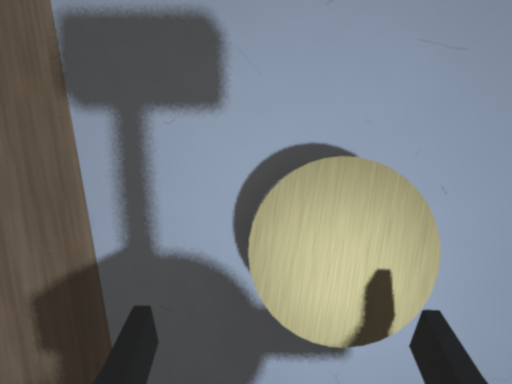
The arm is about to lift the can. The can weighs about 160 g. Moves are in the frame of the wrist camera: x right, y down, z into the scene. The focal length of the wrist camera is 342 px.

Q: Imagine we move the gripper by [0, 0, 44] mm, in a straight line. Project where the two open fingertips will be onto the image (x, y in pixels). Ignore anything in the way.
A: [181, 290] and [375, 292]

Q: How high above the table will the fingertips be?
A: 15 mm

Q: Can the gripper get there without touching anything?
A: No.

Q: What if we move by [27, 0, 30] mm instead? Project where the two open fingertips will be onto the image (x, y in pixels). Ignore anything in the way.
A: [232, 299] and [442, 302]

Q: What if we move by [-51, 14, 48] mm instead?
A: [83, 315] and [271, 318]

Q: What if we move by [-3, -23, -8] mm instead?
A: [140, 267] and [418, 271]

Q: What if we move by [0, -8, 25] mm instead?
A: [171, 286] and [389, 289]
